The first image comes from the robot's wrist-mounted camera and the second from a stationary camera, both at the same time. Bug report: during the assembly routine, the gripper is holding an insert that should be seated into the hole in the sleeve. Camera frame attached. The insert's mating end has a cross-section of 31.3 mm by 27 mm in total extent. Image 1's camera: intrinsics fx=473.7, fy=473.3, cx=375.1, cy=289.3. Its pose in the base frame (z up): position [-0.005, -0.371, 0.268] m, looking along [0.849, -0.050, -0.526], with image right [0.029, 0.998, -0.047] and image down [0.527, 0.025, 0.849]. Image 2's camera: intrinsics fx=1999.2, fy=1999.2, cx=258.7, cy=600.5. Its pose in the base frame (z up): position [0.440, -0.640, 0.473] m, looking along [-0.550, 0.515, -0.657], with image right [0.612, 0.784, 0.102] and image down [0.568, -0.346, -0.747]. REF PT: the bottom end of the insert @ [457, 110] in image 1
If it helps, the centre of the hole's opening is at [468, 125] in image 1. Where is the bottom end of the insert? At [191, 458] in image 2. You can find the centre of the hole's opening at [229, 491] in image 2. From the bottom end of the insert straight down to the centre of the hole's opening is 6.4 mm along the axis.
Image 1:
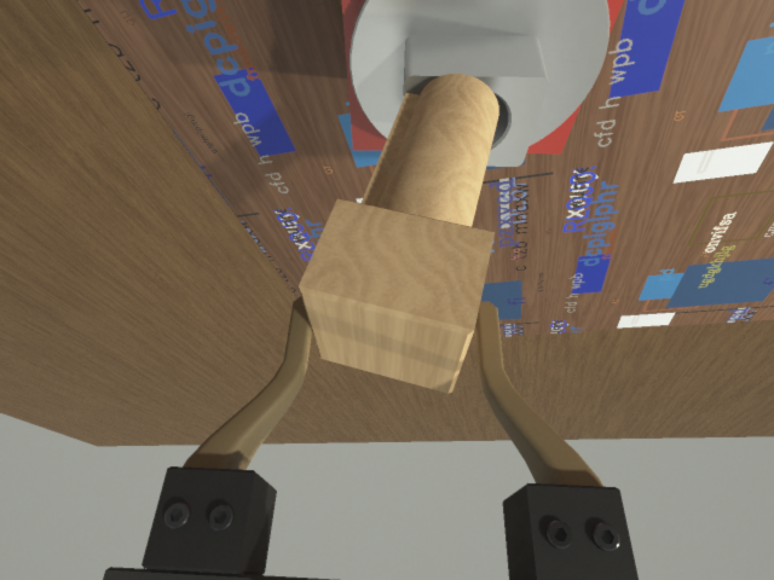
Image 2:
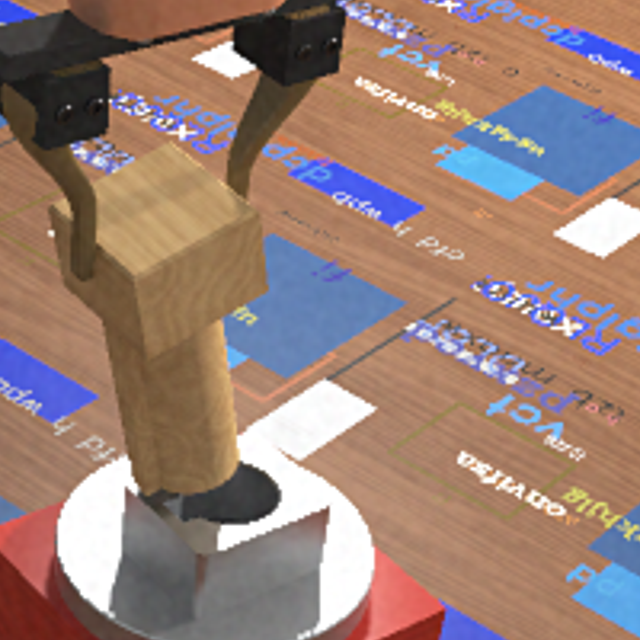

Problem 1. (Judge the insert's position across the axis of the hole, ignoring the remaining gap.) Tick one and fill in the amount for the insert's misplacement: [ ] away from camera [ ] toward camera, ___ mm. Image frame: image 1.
Toward camera, 11.9 mm
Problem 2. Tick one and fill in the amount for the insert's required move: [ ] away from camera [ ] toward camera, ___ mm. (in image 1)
Away from camera, 11.9 mm
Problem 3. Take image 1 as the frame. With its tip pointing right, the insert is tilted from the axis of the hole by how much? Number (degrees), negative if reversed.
14
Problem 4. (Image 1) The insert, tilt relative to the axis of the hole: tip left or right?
Right
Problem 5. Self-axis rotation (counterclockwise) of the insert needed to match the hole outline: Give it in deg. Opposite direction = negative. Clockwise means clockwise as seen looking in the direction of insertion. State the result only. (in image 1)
0
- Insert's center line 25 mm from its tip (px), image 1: [441, 162]
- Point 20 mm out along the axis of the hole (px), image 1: [471, 165]
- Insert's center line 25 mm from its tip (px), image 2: [181, 394]
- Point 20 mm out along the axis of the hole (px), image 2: [235, 434]
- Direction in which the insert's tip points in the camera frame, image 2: [0.08, 0.64, 0.77]
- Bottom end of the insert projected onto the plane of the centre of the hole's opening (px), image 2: [190, 476]
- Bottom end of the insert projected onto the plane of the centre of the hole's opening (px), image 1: [456, 98]
